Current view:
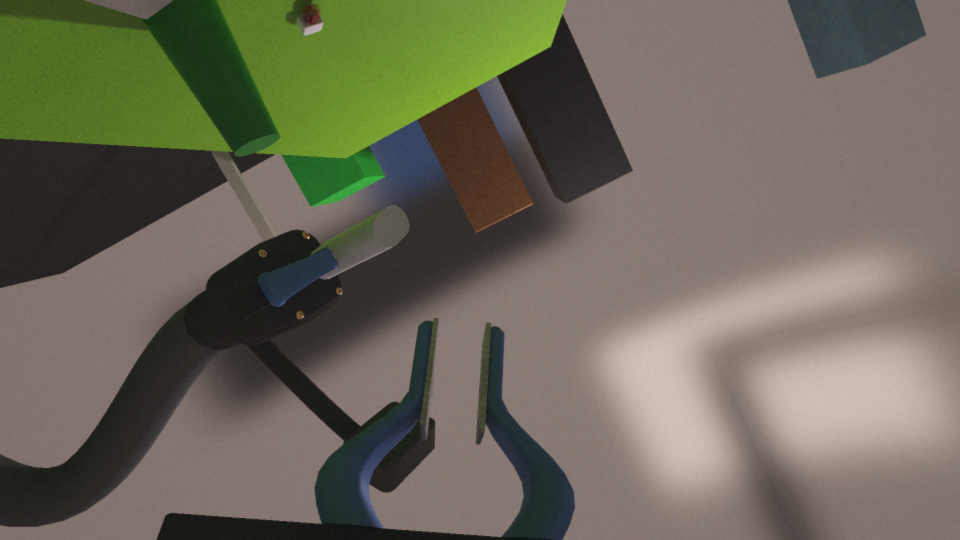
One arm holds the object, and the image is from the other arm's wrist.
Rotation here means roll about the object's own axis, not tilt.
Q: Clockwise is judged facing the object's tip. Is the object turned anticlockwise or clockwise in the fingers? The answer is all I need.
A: anticlockwise
